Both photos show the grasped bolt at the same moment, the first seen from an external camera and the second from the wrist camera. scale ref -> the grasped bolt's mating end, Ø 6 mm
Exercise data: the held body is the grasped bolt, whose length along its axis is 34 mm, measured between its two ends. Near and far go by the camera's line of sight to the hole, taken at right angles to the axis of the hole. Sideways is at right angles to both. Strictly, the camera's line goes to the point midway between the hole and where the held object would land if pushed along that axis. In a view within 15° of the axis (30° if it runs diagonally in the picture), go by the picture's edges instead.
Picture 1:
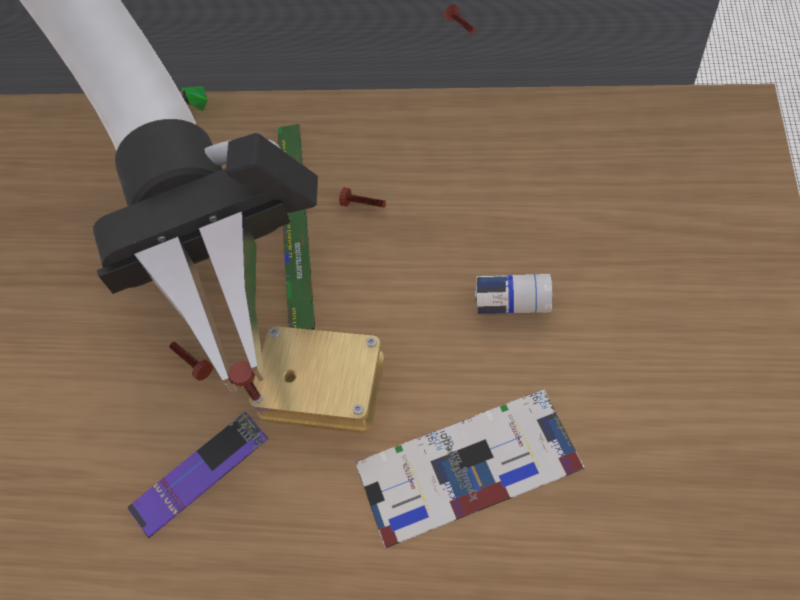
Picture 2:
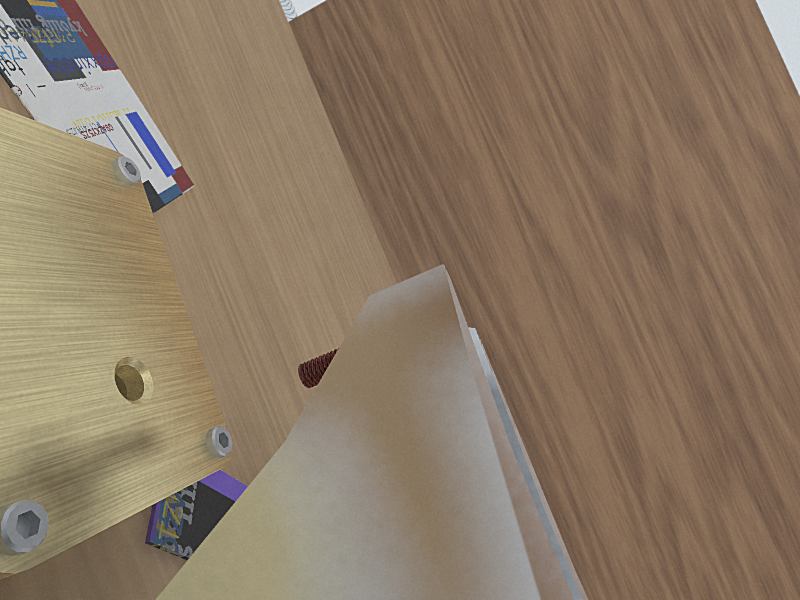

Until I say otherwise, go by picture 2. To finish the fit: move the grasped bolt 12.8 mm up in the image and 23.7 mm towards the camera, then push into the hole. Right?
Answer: Yes. It's already straight, so go ahead.
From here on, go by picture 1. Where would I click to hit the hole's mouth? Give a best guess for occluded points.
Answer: [289, 376]
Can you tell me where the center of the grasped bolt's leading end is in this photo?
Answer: [255, 396]
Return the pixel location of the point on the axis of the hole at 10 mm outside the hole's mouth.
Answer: [285, 369]
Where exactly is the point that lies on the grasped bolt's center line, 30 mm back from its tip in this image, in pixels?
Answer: [242, 375]
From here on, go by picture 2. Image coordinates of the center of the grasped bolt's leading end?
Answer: [304, 376]
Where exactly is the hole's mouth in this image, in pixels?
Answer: [134, 380]
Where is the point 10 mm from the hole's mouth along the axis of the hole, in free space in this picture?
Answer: [177, 361]
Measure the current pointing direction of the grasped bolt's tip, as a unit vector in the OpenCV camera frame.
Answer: [-0.89, 0.39, 0.22]
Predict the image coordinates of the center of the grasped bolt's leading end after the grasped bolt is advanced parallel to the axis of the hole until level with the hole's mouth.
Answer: [224, 408]
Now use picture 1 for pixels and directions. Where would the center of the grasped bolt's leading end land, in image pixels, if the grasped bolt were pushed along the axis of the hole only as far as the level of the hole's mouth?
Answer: [264, 410]
